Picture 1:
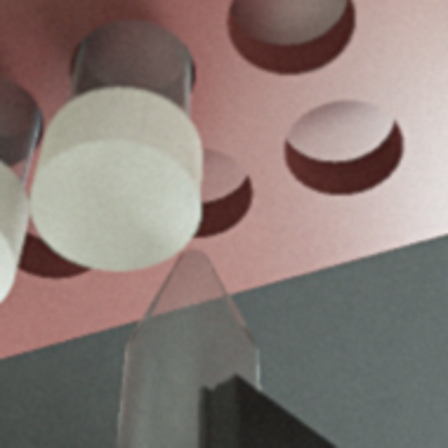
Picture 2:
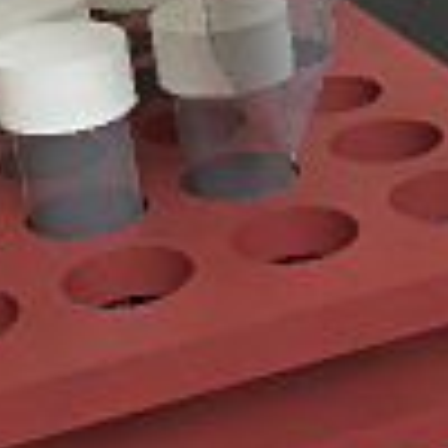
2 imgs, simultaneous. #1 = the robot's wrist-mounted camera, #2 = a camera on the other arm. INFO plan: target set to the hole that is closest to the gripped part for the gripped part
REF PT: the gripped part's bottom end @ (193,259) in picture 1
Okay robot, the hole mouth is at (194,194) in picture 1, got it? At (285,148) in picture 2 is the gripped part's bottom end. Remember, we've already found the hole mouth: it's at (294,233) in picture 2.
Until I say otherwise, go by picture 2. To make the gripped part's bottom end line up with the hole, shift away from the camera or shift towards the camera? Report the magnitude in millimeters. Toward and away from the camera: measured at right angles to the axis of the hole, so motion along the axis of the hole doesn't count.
0.2 mm towards

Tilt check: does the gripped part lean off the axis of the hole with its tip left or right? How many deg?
0.0°

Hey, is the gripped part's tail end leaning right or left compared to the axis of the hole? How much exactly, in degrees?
0.0°

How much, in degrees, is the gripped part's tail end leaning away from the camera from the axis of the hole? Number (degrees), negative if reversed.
0.0
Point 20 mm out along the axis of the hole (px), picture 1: (192,315)
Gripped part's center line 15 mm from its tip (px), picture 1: (191,365)
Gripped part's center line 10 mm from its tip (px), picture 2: (276,72)
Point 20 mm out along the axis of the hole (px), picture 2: (277,86)
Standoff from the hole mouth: 11.8 mm
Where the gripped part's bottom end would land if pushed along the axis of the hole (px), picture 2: (295,233)
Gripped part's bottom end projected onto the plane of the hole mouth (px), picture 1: (194,193)
